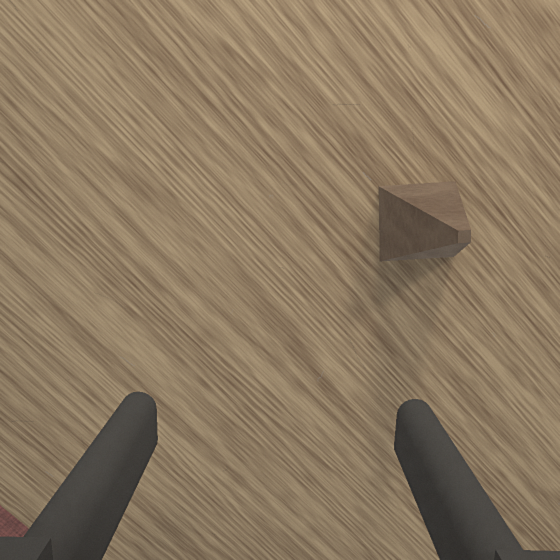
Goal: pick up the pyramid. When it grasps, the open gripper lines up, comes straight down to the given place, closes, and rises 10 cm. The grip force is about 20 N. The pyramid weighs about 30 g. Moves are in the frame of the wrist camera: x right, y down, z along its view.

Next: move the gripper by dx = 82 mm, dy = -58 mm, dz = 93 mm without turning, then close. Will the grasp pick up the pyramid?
Yes
